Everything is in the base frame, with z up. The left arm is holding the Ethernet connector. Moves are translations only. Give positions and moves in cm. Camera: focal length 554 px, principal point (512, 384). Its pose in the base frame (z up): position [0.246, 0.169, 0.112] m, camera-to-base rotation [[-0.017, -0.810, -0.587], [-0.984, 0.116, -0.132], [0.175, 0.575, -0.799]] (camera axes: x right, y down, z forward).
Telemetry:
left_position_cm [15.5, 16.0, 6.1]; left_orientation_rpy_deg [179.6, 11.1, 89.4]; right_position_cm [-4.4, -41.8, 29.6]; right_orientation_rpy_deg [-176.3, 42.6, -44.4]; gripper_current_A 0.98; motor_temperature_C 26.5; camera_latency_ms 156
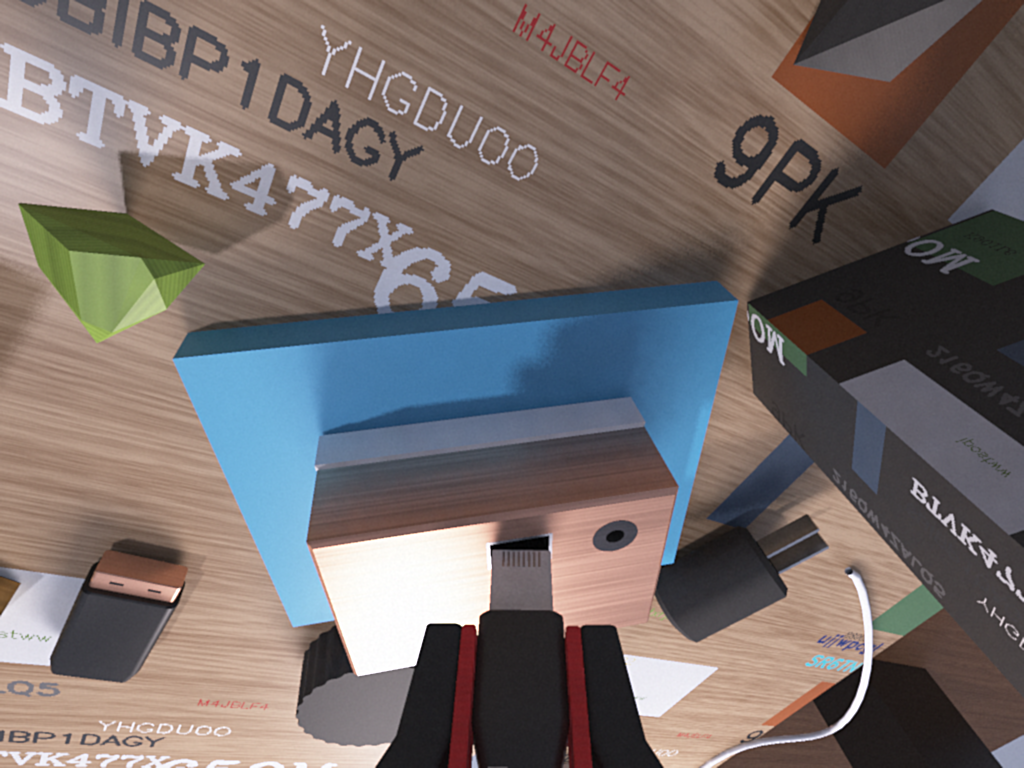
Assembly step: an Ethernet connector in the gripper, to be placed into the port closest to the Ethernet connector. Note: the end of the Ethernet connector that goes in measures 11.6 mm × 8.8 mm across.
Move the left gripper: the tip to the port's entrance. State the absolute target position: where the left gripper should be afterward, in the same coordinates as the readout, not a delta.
[15.6, 16.0, 6.0]

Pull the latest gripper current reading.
0.98 A
